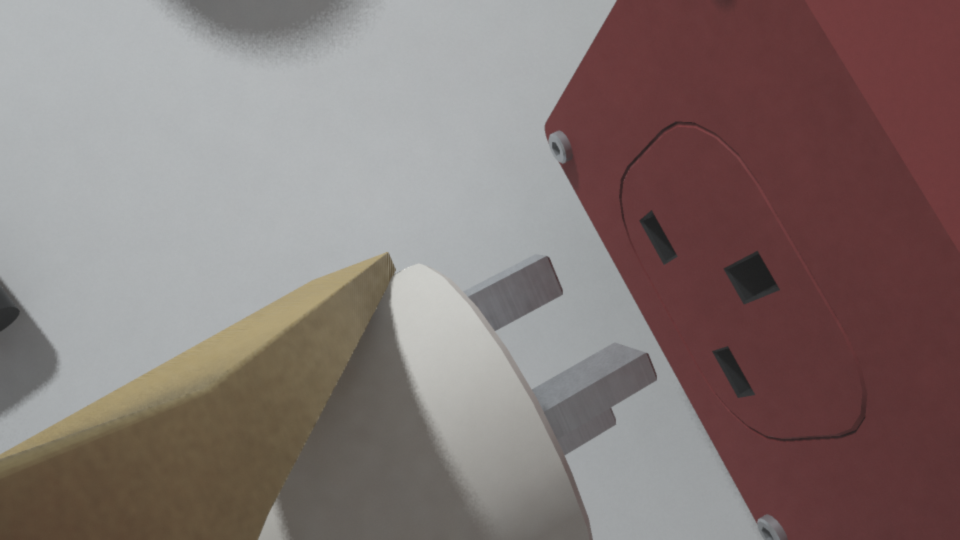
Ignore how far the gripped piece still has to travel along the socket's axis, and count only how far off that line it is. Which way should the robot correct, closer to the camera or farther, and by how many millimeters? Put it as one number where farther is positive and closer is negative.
-8.3 mm
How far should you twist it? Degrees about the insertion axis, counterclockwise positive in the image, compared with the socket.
+21
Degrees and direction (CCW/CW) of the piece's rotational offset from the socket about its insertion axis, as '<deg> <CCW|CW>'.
21 CW
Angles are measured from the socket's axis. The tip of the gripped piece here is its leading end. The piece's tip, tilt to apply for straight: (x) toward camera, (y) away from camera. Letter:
x
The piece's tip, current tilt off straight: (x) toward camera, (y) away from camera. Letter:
y
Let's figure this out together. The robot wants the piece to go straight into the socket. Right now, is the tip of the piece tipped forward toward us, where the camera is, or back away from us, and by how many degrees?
Back away from us, 2 degrees.
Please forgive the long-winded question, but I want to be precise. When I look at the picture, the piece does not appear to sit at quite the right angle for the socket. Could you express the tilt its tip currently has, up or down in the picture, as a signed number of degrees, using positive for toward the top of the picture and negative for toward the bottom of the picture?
+2°
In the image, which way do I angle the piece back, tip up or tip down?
Tip down
